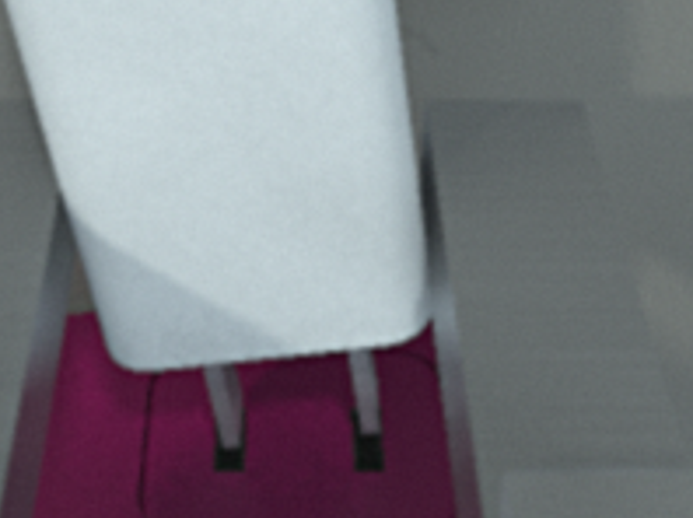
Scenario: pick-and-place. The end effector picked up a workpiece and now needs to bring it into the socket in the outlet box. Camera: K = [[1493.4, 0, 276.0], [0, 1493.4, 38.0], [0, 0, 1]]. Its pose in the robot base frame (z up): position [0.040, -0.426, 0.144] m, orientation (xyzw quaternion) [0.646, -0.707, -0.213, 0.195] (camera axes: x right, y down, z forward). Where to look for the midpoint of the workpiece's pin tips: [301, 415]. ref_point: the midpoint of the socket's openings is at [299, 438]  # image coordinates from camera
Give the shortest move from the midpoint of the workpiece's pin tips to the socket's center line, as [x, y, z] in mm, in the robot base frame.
[0.0, 0.2, 0.7]
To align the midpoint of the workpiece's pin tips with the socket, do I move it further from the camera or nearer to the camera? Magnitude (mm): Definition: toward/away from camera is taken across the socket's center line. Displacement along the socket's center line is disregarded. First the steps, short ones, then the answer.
Leading end at [301, 415], socket at [299, 438]
Gap along the axis ≈ 2.3 mm
Pushed straight in, it lands at [301, 433]
Its miss has a component of 5.9 px further from the camera
Scale that way ≈ 8.34 px/mm
Offset = 5.9 / 8.34 = 0.7 mm
So: 0.7 mm nearer
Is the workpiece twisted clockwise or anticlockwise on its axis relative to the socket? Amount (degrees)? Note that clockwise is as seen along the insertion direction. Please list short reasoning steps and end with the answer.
Across its leading end, its midline runs from [225, 423] to [378, 407]
Matched to the socket, that would run from [225, 423] to [378, 407]
So it's rolled about 0°
So: 0°
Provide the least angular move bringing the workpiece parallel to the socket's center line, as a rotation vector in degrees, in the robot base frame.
[0, 0, -9]
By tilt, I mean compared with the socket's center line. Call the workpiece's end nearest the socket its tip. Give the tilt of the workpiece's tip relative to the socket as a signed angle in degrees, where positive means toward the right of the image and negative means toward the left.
+9°
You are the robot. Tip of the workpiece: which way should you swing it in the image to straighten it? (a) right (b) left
b
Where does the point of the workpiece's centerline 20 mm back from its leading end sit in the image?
[268, 253]
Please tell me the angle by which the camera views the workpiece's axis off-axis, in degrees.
43
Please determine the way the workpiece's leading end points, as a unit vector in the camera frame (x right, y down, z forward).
[0.15, 0.83, 0.54]
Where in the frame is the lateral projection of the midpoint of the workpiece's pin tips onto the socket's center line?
[299, 421]
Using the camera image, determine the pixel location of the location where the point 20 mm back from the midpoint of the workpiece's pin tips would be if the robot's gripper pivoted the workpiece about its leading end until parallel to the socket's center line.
[303, 252]
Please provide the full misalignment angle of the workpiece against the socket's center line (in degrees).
9
